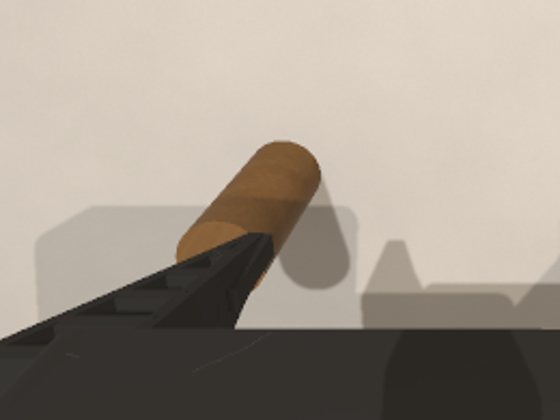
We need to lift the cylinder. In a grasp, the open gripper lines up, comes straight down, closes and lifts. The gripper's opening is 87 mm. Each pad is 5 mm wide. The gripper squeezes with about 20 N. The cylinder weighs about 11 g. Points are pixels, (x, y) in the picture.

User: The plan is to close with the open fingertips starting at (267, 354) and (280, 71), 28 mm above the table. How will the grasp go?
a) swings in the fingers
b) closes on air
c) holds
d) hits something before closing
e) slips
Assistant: c
